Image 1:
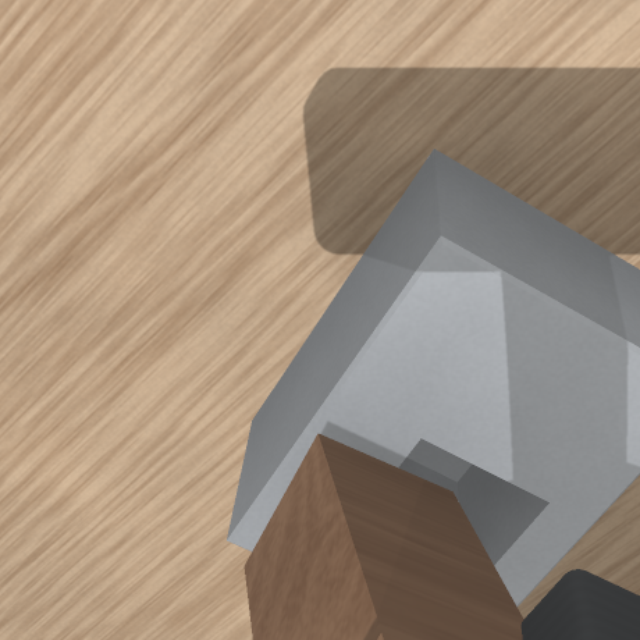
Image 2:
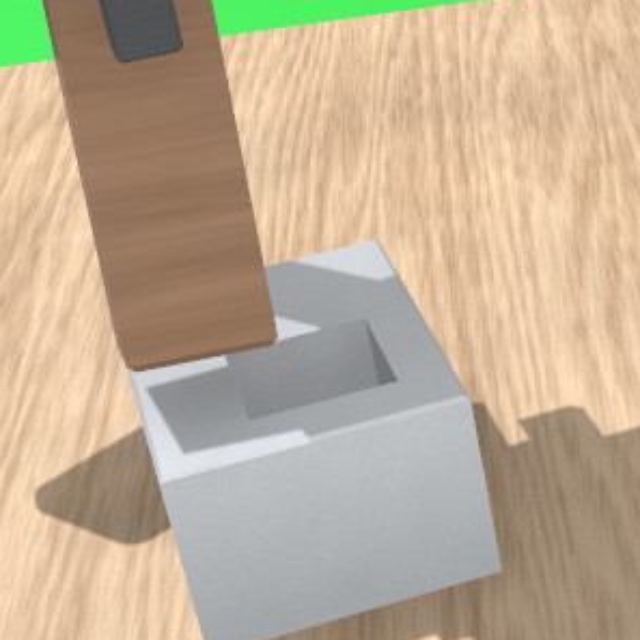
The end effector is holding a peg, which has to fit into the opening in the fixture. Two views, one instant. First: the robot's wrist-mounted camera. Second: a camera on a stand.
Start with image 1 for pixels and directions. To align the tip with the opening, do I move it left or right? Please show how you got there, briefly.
Tip at (348, 524), opening at (444, 521)
Gap along the axis ≈ 8.5 mm
Pushed straight in, it lands at (351, 485)
Its miss has a component of 93.8 px left
Scale that way ≈ 6.71 px/mm
Offset = 93.8 / 6.71 = 14.0 mm
=> right

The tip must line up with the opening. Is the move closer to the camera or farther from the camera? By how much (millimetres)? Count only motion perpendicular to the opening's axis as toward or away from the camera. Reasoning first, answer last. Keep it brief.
Image 1: tip at (348, 524), opening at (444, 521)
Image 2: tip at (197, 348), opening at (309, 367)
Let g be the gap along the axis, d the offset away from image 1's camera, and s the offset to the right in image 1
s ≈ -14.0 mm
In image 1 it looks -0.3 mm out along the axis: 0.66 g + 0.75 d + 0.05 s = -0.3
In image 2 it looks 6.2 mm out along the axis: 0.88 g - 0.38 d + 0.28 s = 6.2
Solving: g = 8.5 mm, d = -6.9 mm
=> farther, 6.9 mm

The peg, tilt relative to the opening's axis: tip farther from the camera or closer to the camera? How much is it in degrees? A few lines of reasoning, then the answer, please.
Tip at (348, 524)
20 mm back along its center line: (374, 603)
If it were straight, that would be at (341, 634)
The difference has a component of 25.4 px closer to the camera
At about 5.88 px/mm, that's 25.4 / 5.88 = 4.3 mm
Its rear end leans asin(4.3 / 20) = 12° that way, so its tip points farther from the camera
=> farther, 12°

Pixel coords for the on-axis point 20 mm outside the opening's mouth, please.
(450, 622)

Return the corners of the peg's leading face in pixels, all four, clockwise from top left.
(320, 440), (439, 491), (374, 603), (255, 557)

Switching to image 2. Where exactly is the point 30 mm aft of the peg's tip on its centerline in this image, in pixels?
(155, 148)

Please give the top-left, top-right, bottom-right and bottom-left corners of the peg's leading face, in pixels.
(126, 351), (253, 327), (270, 346), (136, 372)

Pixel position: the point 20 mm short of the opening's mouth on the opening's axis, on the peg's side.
(282, 251)

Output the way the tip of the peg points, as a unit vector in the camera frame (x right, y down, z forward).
[0.14, 0.96, 0.25]

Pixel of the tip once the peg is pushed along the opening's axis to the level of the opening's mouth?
(209, 397)

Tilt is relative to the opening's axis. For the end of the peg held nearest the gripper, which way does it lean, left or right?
right

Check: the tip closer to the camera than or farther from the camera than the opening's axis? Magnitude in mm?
closer, 2.3 mm

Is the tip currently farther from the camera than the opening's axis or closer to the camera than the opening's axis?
closer
